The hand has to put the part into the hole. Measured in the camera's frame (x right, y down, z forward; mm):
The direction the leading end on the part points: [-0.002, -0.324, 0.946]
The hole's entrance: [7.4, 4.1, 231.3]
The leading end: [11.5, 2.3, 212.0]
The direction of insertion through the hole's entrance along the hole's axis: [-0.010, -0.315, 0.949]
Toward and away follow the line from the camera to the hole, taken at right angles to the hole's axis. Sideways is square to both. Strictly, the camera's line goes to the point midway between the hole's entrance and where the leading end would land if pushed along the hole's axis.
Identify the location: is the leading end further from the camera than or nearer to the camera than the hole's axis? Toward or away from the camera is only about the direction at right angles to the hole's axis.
Nearer
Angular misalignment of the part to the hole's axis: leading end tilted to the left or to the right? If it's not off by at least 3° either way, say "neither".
neither
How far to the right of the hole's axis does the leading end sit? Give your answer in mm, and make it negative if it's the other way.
5
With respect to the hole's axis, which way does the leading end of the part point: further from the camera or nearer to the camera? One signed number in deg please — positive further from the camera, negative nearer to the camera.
0
